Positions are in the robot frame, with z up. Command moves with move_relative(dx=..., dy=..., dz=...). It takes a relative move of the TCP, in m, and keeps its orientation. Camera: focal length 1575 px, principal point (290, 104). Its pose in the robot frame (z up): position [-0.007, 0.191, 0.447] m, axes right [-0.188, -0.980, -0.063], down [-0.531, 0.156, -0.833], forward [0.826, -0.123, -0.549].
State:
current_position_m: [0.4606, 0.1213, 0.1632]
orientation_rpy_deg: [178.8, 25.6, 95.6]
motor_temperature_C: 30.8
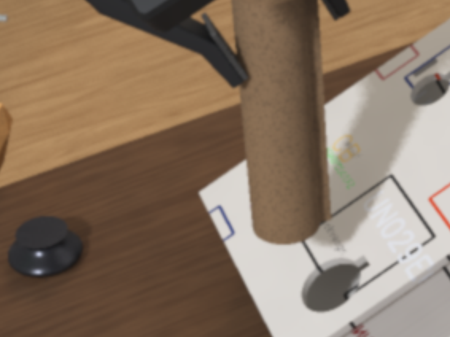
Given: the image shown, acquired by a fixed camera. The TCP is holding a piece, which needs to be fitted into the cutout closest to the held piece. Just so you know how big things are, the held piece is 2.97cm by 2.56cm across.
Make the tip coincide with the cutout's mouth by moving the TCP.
move_relative(dx=-0.0024, dy=-0.0151, dz=-0.0308)
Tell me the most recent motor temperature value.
30.8 C
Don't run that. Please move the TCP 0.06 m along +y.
move_relative(dx=0.0000, dy=0.0600, dz=0.0000)
